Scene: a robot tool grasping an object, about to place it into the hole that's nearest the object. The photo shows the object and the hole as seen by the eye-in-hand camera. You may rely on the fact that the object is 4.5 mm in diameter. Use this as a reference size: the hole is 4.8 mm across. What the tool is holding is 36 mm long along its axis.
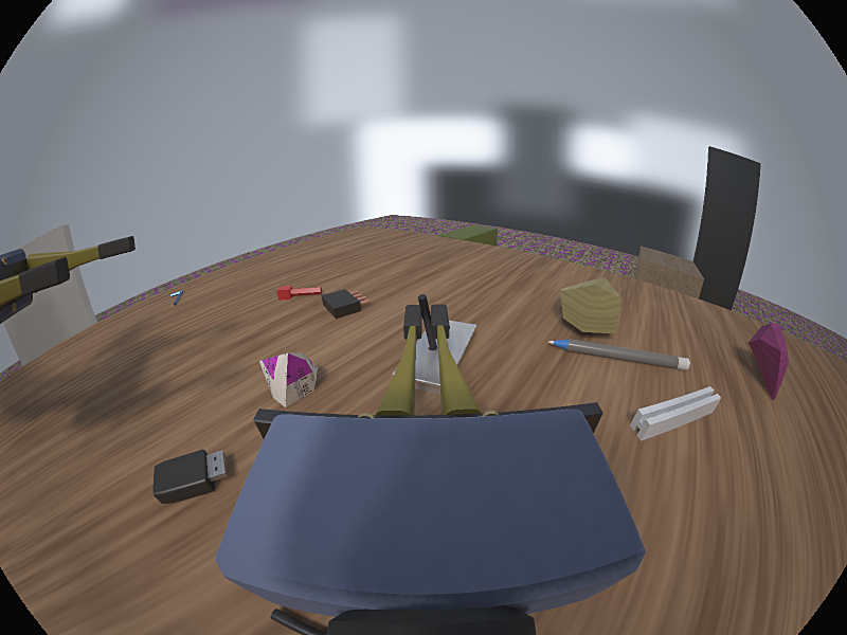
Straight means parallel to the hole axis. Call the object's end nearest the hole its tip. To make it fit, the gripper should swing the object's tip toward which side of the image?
Left

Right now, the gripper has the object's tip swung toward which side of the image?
Right

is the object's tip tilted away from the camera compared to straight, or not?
yes

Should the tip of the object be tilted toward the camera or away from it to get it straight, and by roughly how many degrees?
Toward the camera, 10°

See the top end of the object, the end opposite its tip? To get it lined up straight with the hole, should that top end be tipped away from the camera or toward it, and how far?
Away from the camera, 10 degrees.
